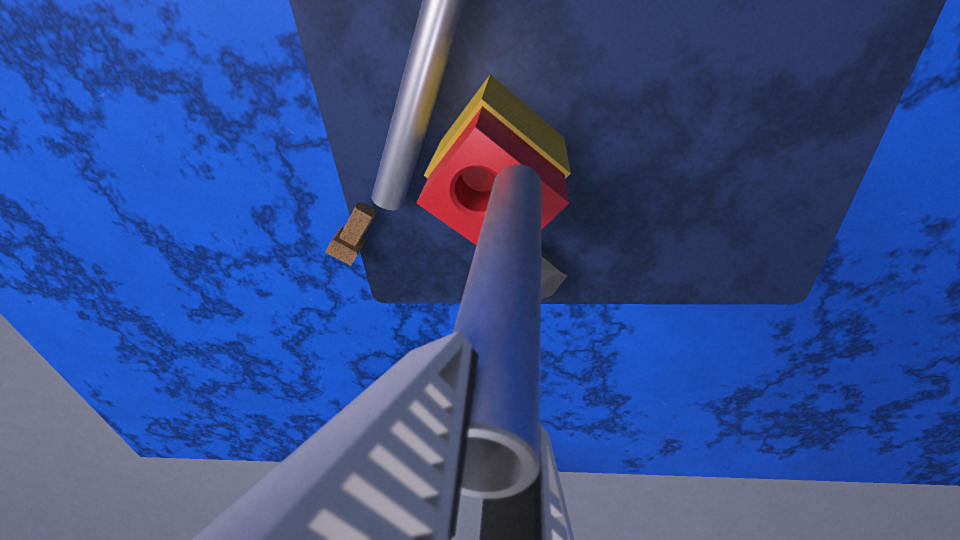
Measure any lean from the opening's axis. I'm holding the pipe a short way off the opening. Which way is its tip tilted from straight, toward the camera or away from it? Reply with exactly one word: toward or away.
away
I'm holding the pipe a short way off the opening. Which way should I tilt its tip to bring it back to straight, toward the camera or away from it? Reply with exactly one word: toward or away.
toward
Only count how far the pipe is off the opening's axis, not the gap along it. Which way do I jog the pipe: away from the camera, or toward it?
away
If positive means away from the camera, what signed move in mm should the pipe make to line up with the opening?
+5.8 mm
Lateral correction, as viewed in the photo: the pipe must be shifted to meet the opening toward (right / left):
Left
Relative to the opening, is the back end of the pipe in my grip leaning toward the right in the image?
No
